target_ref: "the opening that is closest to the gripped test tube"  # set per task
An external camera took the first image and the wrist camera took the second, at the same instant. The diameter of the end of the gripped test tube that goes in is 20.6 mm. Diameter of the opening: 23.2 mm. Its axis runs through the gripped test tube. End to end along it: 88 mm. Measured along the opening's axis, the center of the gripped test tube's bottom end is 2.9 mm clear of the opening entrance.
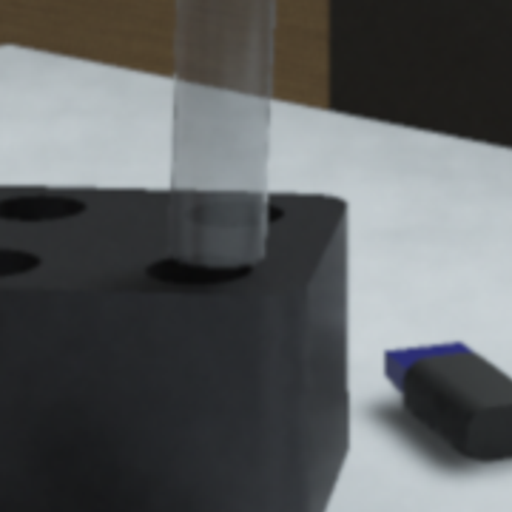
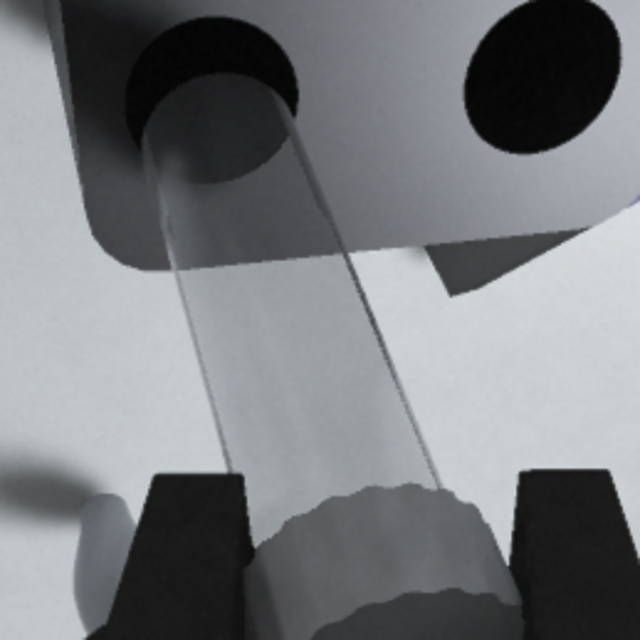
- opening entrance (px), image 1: (198, 269)
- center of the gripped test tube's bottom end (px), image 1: (216, 257)
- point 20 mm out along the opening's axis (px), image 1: (197, 179)
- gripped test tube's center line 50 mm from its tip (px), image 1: (224, 29)
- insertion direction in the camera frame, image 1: [-0.01, 0.97, 0.26]
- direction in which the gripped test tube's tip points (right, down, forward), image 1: [-0.06, 0.97, 0.25]
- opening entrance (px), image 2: (212, 103)
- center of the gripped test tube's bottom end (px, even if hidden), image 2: (218, 142)
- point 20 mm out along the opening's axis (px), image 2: (241, 185)
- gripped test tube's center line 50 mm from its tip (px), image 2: (305, 398)
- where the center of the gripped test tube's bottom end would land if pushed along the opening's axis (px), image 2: (214, 131)
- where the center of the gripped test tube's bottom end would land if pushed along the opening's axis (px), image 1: (216, 270)

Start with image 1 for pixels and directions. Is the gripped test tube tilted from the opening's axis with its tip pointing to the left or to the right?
left

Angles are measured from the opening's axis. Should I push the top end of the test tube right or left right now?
Left

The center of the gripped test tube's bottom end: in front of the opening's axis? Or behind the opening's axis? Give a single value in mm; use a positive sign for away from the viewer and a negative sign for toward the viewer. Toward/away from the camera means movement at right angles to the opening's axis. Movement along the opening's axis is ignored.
-0.6

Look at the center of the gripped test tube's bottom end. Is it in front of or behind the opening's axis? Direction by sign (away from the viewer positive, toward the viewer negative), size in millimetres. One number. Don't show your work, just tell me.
-0.6
